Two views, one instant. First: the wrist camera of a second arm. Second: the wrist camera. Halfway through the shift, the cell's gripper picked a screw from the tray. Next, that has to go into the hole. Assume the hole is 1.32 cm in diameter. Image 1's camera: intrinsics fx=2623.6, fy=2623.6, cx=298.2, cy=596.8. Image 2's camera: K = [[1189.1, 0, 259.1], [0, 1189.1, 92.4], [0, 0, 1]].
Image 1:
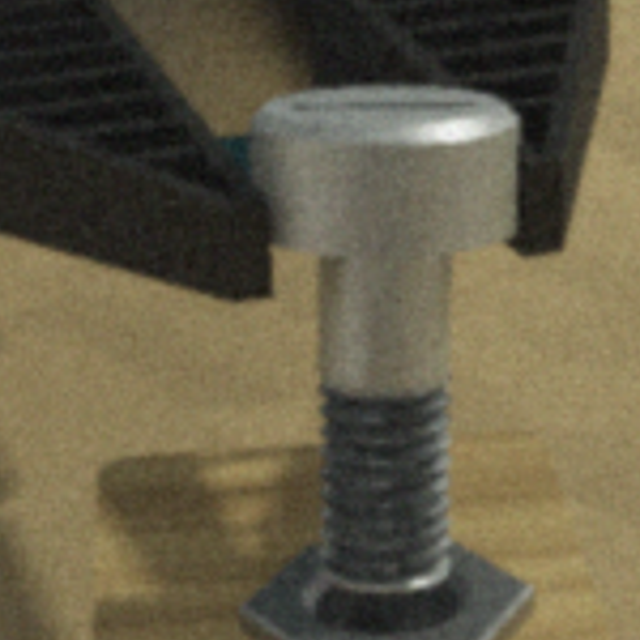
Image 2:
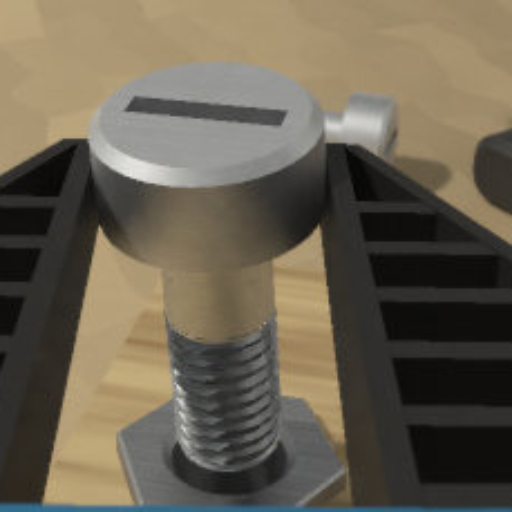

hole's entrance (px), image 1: [386, 594]
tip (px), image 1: [385, 573]
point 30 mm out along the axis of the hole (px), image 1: [374, 283]
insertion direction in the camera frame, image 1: [0.05, 0.88, 0.46]
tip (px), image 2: [229, 434]
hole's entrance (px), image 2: [229, 448]
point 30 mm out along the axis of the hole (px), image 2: [234, 214]
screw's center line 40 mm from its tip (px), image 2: [206, 130]
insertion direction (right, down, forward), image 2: [-0.03, 0.93, 0.37]
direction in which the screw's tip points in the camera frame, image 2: [0.04, 0.87, 0.48]
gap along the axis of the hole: 2 mm
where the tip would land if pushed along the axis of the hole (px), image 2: [229, 449]
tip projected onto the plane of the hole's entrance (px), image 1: [386, 593]
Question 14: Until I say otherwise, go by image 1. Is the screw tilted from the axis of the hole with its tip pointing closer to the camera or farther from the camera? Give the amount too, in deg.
closer, 7.8°
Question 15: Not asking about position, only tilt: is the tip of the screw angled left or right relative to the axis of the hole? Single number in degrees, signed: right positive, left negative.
-1.9
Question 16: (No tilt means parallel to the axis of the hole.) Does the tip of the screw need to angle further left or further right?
Further right
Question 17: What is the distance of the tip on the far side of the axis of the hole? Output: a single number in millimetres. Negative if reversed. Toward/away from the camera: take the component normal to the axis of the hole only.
0
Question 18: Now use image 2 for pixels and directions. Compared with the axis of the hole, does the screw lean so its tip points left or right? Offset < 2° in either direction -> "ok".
right
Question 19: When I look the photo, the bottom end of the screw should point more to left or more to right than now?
left
